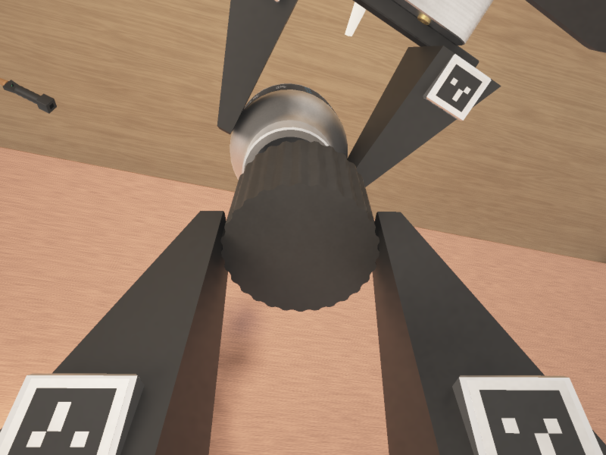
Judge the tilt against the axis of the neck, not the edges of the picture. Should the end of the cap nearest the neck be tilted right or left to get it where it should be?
left
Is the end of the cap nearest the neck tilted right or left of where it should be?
right
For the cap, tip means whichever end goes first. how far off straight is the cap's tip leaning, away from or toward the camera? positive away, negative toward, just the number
-8°
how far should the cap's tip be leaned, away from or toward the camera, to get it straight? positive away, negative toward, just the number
+8°
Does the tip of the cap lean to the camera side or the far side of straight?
It leans to the camera side, by 8°.
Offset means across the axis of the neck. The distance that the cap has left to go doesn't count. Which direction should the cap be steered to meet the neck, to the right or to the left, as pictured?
It should be steered to the left.
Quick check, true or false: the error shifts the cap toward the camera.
False
